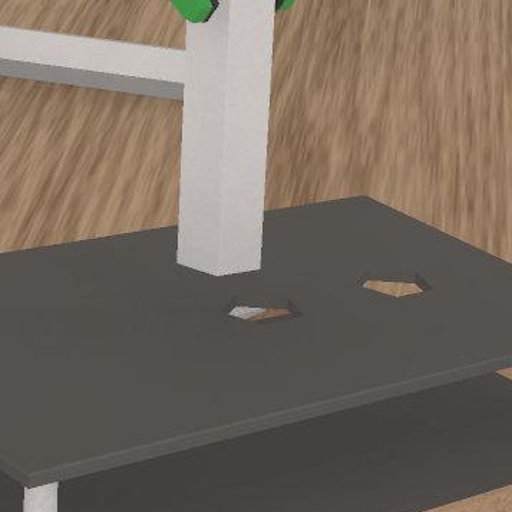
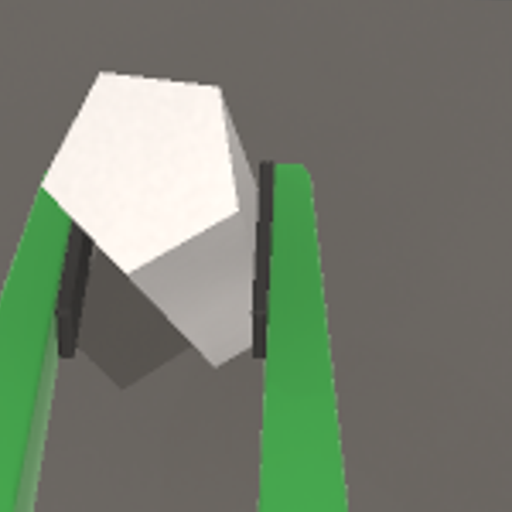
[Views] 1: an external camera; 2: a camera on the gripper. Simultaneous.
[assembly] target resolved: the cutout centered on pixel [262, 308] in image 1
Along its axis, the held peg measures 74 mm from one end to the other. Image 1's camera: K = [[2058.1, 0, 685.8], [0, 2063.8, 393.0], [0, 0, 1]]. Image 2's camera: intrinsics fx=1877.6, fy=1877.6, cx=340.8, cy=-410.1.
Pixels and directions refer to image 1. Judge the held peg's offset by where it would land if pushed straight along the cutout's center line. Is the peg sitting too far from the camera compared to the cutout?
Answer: No
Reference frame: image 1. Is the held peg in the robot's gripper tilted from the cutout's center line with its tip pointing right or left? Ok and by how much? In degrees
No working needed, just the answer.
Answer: 0°
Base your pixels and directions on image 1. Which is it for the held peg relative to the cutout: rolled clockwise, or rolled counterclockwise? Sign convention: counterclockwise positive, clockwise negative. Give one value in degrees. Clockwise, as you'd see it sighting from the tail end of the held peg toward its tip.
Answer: -2
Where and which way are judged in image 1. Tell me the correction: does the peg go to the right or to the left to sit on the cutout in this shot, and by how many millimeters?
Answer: To the right, 8.2 millimeters
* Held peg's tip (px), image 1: (219, 261)
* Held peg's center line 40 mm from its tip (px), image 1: (229, 44)
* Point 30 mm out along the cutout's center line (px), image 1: (271, 155)
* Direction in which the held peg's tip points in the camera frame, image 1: [-0.13, 0.92, 0.37]
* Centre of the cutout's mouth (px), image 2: (131, 313)
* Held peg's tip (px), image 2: (226, 291)
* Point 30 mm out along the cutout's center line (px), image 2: (94, 275)
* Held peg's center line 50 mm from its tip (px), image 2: (178, 217)
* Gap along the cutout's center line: 11.8 mm
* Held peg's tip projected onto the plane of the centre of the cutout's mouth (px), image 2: (234, 305)
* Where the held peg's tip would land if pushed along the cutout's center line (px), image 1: (216, 322)
